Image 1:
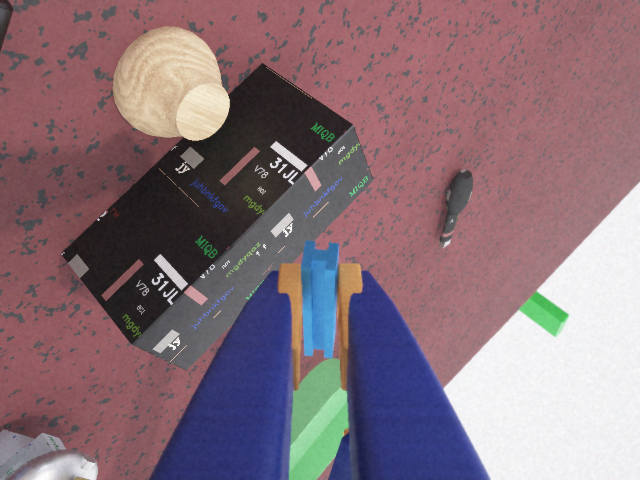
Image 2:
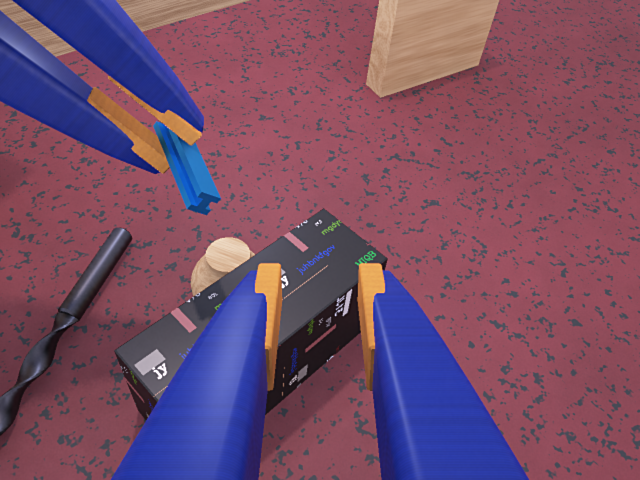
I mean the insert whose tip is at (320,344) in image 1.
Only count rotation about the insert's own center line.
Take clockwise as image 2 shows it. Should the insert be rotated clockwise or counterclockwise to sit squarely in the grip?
Clockwise
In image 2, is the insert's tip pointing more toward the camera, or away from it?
Toward
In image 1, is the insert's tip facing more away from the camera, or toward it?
Away
